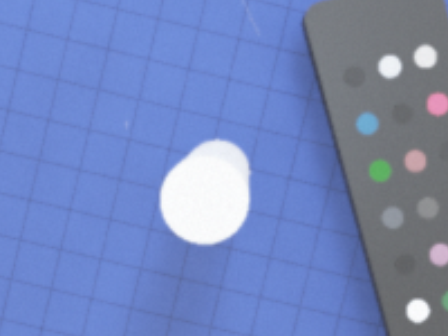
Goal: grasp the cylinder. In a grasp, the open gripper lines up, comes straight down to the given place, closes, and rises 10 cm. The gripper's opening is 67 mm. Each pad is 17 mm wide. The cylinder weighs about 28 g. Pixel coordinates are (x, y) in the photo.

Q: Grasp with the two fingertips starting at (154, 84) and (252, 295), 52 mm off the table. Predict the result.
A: It's held firmly, and lifts cleanly.
